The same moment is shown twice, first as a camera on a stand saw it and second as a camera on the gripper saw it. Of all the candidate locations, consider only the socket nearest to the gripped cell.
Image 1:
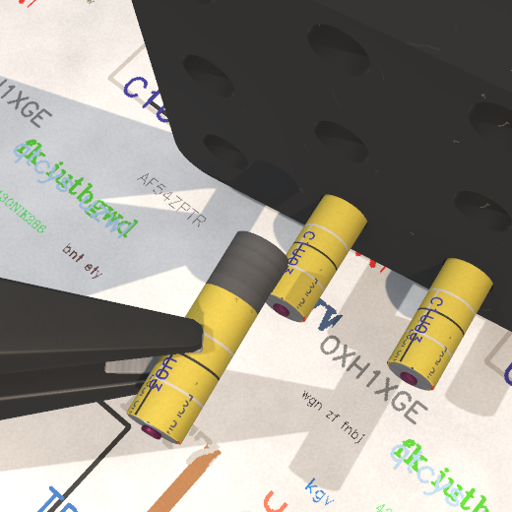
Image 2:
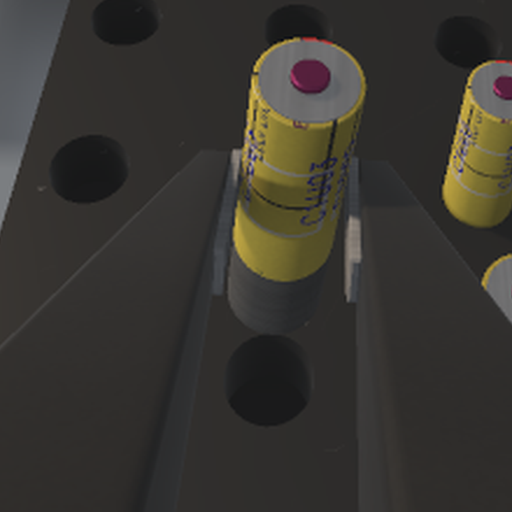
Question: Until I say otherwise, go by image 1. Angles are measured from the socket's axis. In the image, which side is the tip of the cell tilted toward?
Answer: Left
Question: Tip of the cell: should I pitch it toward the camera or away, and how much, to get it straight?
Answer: Away, 2.6°
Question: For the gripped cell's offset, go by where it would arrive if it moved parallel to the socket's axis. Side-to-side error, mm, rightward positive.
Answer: -1.8 mm
